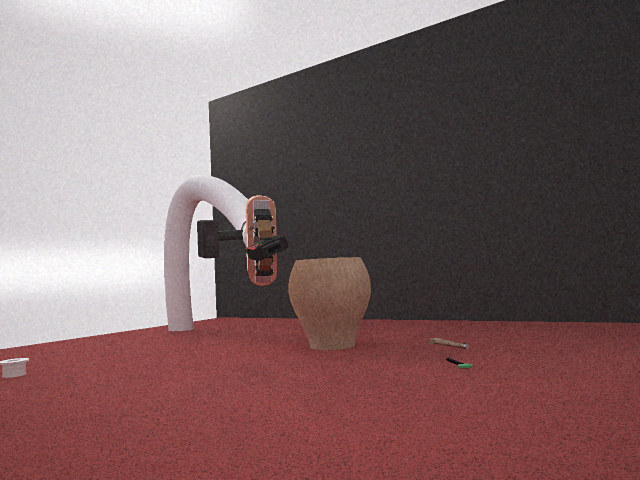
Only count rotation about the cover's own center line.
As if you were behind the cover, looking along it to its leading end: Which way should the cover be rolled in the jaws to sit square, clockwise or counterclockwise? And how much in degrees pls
Counterclockwise, 19°
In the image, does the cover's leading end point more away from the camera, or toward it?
Toward
